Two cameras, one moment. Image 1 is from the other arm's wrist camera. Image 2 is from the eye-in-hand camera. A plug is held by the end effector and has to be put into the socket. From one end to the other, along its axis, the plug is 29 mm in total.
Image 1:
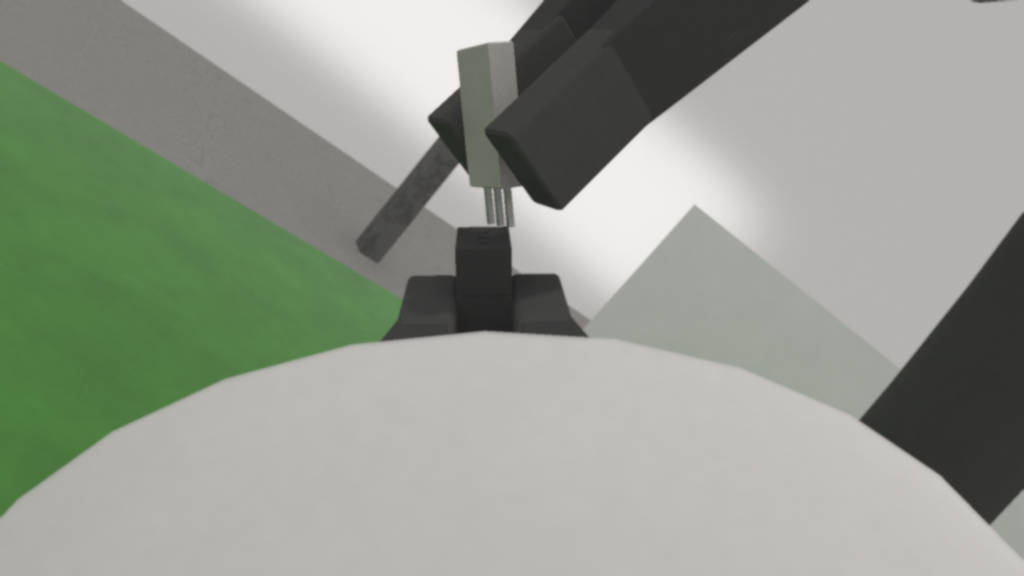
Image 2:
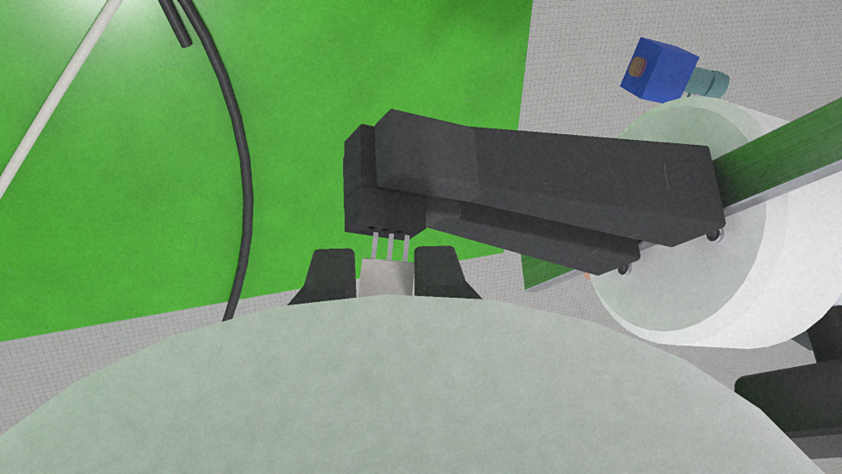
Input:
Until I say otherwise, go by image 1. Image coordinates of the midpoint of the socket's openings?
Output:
[483, 237]

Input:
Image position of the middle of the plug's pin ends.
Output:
[500, 225]

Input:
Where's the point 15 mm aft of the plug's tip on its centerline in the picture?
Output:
[492, 135]

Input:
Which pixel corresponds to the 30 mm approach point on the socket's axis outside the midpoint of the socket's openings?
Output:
[480, 54]

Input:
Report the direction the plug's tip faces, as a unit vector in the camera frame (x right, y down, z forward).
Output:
[0.09, 0.97, 0.21]

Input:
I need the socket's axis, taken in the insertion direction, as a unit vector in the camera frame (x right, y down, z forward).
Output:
[0.01, 0.95, 0.30]

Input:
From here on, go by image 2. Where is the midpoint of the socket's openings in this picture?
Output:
[385, 230]

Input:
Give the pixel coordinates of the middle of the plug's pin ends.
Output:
[391, 234]

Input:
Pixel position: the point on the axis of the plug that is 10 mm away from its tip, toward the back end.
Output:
[387, 277]

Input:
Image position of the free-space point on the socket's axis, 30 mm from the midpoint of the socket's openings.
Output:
[389, 362]

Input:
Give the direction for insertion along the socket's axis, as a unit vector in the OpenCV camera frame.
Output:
[-0.04, -0.94, 0.34]

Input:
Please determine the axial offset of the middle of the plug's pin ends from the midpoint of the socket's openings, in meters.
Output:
0.0020

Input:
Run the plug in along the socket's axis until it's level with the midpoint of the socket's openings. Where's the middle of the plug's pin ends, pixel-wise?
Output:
[391, 225]

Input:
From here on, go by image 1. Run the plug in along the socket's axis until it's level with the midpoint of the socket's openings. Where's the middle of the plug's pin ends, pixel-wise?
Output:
[500, 237]

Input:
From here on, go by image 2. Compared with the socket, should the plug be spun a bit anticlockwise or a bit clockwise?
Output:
clockwise

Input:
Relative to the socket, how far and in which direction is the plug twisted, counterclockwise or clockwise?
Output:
It's twisted 27° counterclockwise.

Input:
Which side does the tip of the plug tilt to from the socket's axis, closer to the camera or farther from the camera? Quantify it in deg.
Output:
2° closer

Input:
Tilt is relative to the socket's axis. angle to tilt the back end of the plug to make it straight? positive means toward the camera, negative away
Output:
+2°

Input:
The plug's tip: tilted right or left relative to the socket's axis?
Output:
right

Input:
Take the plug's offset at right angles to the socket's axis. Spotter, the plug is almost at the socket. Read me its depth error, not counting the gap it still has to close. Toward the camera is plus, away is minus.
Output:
+2.7 mm

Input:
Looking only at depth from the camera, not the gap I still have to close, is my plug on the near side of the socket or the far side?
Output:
It's on the near side.

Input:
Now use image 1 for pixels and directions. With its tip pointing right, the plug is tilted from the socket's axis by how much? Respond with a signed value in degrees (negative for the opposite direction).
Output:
5
